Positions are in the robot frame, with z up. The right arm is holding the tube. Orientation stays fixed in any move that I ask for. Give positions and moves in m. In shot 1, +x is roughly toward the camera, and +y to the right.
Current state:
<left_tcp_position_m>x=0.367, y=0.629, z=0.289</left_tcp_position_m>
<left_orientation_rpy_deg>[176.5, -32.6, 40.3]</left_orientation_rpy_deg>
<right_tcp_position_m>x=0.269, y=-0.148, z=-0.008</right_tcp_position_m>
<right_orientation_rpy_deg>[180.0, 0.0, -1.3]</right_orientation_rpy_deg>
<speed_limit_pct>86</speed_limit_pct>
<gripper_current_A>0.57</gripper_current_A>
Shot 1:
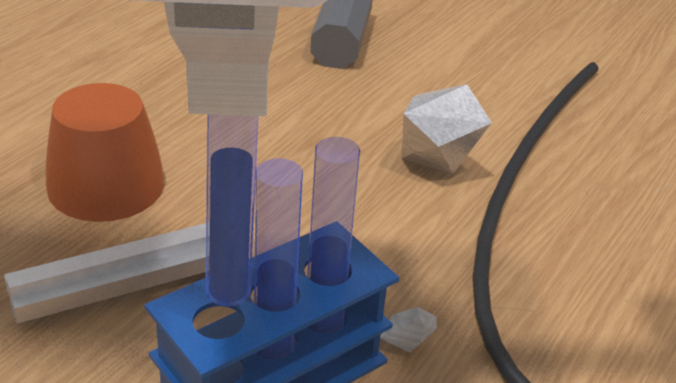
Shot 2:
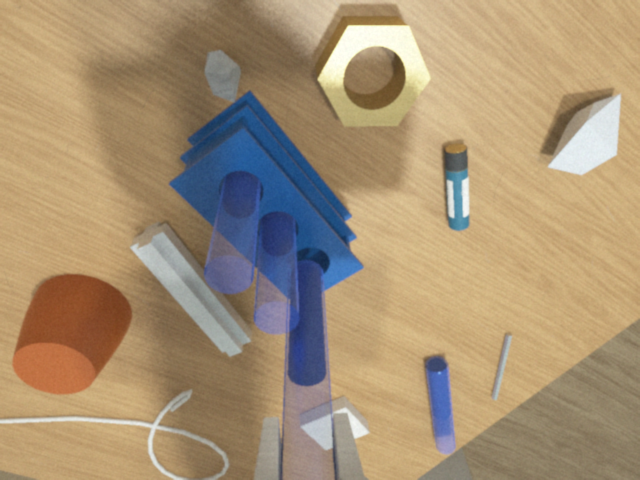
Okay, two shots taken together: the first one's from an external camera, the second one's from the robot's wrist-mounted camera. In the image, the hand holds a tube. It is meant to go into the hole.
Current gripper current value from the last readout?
0.57 A

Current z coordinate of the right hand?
-0.008

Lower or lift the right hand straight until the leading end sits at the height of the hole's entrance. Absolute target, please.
x=0.269, y=-0.148, z=-0.018
